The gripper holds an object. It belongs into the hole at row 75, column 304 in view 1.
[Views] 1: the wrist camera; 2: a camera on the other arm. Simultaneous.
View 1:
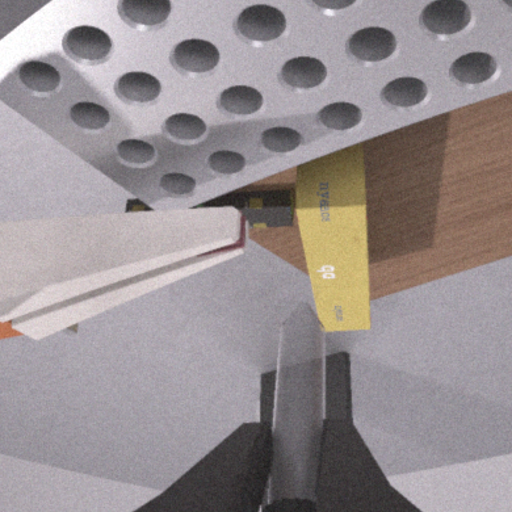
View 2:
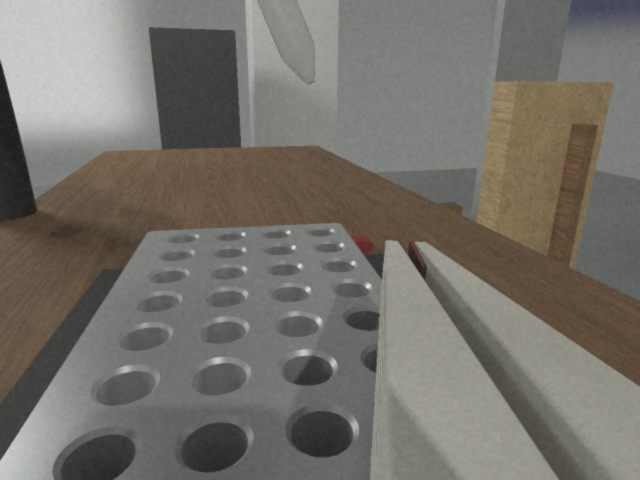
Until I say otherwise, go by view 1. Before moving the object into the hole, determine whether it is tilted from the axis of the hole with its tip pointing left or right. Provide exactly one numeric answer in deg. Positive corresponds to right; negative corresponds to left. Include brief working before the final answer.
Tip at (303, 305)
50 mm back along its center line: (298, 441)
If it were straight, that would be at (307, 477)
The difference has a component of 7.7 px left
At about 4.01 px/mm, that's 7.7 / 4.01 = 1.9 mm
Its rear end leans asin(1.9 / 50) = 2° that way, so its tip points right
Answer: 2
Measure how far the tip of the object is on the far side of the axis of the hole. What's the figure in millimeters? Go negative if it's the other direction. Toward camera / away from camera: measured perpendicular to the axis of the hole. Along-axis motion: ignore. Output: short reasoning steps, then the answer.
View 1: tip at (303, 305), hole at (304, 75)
View 2: tip at (311, 83), hole at (289, 292)
Let g be the gap along the axis, d the offset away from view 1's camera, and s the offset to the right in view 1
s ≈ 0.6 mm
In view 1 it looks 65.4 mm out along the axis: 0.7 g + 0.71 d = 65.4
In view 2 it looks 73.6 mm out along the axis: 0.9 g - 0.19 d + 0.39 s = 73.6
Solving: g = 83.6 mm, d = 9.7 mm
Answer: 9.7
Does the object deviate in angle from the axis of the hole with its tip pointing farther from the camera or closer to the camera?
farther
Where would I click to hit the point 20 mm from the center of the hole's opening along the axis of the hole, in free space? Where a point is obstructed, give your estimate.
(303, 117)
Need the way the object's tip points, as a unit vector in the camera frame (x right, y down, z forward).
[-0.07, -0.63, 0.77]
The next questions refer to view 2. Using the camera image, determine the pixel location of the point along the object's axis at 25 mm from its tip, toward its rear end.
(282, 13)
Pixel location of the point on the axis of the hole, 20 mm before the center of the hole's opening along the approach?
(288, 247)
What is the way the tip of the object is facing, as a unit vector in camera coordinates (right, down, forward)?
[0.40, 0.90, 0.18]
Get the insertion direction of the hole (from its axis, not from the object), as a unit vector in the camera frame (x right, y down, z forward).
[-0.01, 0.95, 0.33]
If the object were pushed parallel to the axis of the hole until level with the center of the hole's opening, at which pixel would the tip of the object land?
(311, 295)
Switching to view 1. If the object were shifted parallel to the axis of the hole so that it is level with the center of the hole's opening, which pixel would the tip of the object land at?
(305, 94)
